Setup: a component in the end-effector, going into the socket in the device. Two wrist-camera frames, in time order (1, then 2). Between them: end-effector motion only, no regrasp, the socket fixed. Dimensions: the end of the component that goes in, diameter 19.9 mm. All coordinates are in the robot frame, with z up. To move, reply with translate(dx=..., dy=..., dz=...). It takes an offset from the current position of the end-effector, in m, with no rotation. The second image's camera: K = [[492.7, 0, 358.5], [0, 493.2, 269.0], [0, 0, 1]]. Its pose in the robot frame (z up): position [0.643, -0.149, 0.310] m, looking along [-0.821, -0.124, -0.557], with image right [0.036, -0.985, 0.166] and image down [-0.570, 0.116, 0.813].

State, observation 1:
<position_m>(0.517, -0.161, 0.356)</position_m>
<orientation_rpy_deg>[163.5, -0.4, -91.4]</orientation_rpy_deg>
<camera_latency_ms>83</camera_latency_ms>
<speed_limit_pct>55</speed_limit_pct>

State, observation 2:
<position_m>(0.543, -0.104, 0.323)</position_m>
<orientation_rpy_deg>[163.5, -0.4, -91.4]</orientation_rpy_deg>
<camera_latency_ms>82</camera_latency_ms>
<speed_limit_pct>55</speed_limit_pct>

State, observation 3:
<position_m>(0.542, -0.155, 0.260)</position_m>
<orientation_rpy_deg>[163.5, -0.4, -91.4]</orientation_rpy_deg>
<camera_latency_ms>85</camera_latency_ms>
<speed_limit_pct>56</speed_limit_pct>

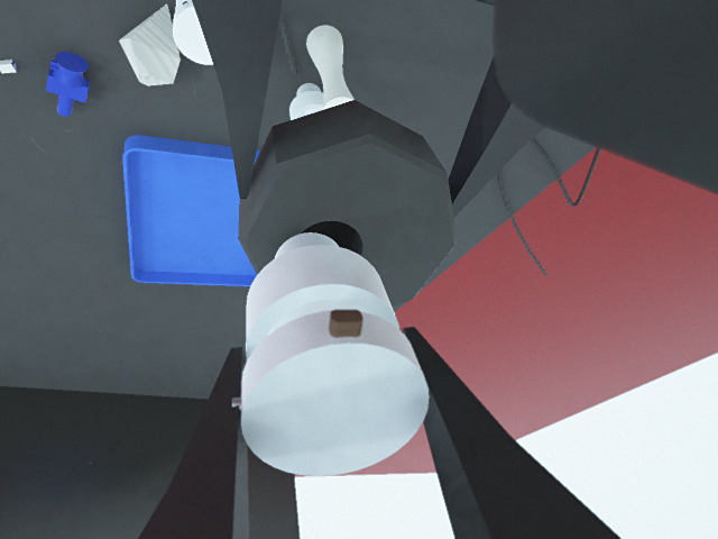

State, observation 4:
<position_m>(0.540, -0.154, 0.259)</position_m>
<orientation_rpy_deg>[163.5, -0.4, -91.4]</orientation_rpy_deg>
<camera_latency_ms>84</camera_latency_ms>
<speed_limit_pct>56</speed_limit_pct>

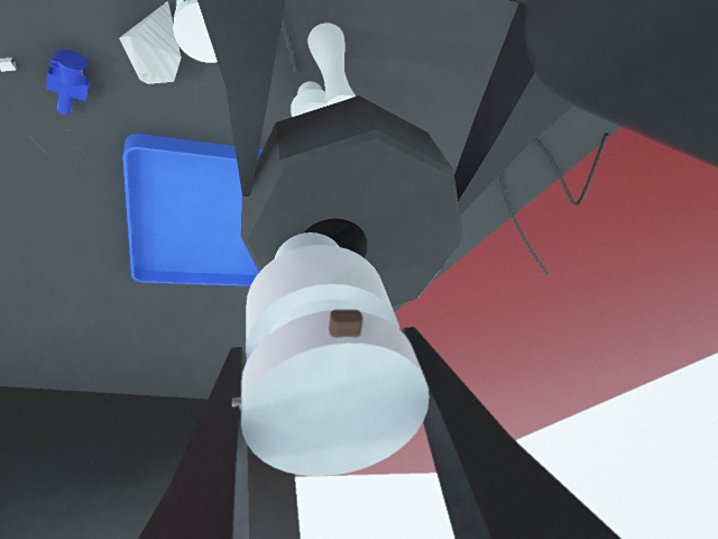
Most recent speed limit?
56%
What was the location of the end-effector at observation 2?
(0.543, -0.104, 0.323)
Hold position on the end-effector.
translate(dx=0.000, dy=0.000, dz=0.000)
